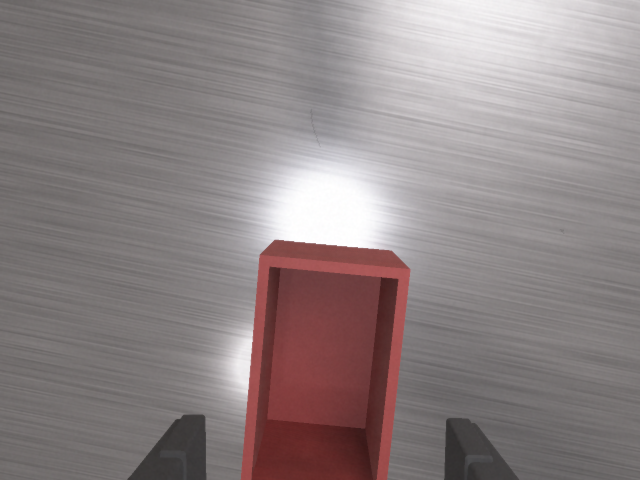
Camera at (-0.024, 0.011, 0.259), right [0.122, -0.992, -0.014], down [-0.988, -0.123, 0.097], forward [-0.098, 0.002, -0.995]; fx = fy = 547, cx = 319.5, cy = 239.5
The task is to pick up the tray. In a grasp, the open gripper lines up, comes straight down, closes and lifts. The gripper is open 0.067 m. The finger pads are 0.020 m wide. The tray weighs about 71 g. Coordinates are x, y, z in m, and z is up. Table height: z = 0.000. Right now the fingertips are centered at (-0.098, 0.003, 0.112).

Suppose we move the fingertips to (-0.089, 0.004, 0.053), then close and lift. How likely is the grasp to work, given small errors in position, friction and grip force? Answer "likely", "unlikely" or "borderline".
likely
